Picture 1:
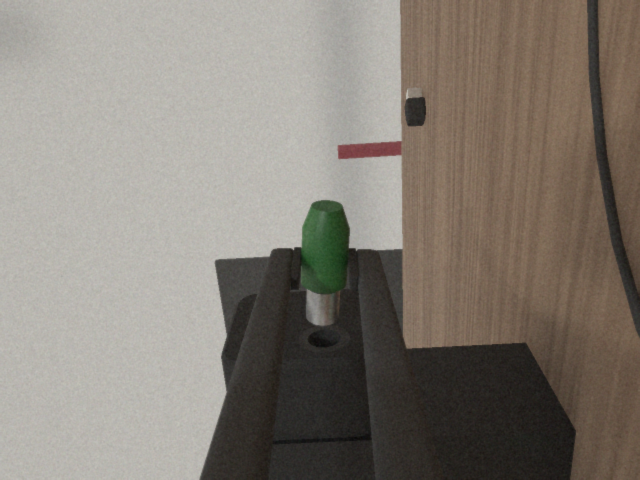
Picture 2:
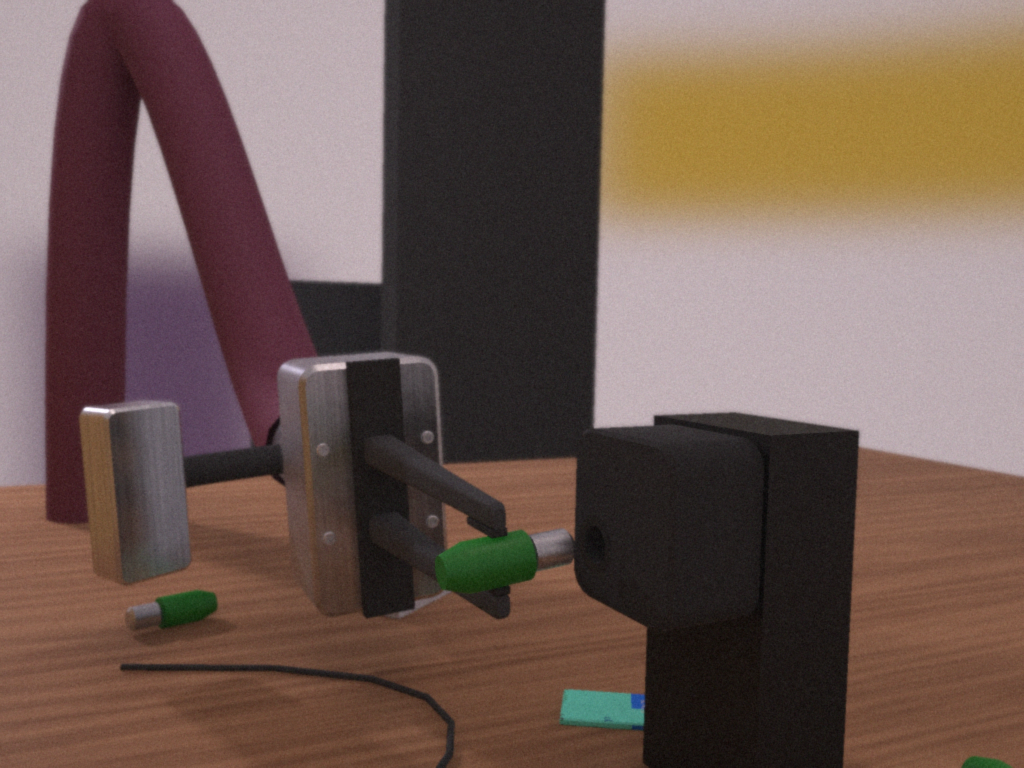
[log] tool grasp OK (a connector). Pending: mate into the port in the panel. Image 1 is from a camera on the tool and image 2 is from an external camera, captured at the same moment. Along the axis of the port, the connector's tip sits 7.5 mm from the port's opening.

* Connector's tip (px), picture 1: (322, 320)
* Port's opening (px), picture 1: (324, 338)
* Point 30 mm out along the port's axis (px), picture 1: (317, 253)
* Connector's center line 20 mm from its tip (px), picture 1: (324, 264)
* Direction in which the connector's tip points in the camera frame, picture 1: [-0.03, 0.90, 0.42]
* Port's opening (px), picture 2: (594, 544)
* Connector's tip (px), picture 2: (569, 545)
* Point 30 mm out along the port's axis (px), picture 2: (500, 555)
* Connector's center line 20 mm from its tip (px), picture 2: (505, 559)
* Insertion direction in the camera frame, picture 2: [0.89, -0.01, 0.46]
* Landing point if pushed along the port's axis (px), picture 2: (592, 542)
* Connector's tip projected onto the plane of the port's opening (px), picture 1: (323, 340)
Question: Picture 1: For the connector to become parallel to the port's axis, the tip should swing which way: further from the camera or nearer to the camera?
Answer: Nearer
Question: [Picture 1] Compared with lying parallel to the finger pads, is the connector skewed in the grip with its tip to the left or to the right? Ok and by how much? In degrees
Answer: 1° left
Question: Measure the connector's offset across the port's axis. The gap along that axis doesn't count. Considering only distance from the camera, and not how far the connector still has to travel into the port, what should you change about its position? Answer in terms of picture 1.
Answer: Move it farther from the camera
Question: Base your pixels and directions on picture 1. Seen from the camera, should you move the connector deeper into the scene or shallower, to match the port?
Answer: Deeper
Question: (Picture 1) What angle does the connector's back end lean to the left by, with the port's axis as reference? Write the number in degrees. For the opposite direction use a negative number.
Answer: -6
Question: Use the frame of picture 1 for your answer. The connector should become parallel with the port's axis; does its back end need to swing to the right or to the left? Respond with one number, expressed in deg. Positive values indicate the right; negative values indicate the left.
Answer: -6
